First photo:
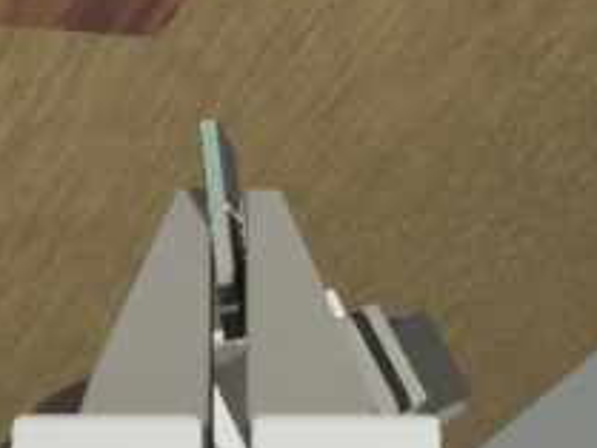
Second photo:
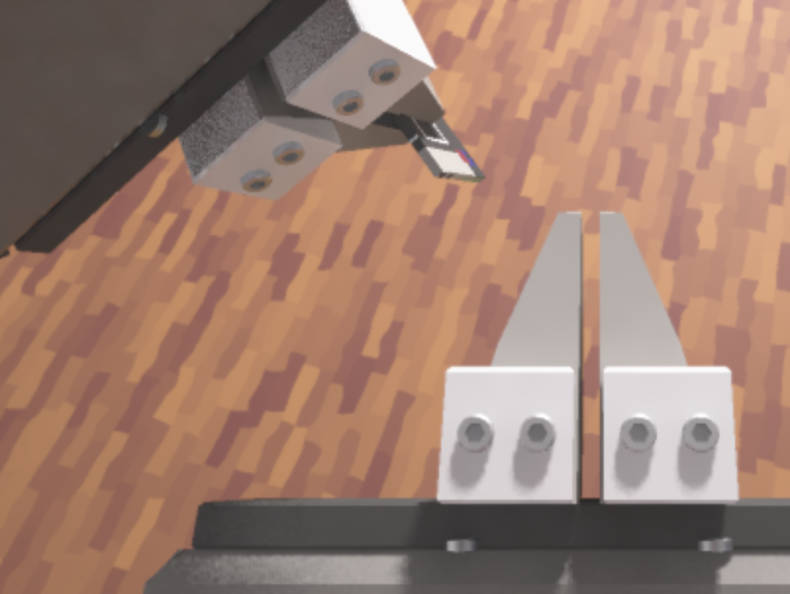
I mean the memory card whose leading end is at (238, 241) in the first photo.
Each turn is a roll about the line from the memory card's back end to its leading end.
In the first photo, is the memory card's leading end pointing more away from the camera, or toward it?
away

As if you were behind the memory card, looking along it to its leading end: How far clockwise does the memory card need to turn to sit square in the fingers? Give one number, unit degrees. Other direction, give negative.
6.7
